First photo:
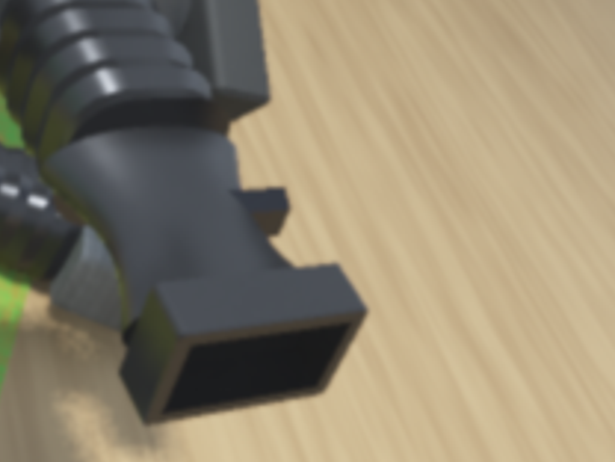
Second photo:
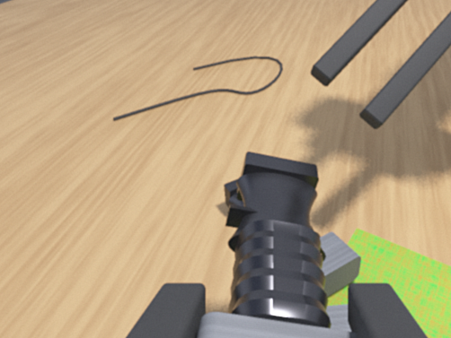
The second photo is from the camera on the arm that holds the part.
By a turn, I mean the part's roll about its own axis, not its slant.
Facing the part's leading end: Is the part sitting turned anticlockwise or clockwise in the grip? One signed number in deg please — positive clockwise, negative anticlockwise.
-13

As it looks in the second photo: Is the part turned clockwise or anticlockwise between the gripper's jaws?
Clockwise
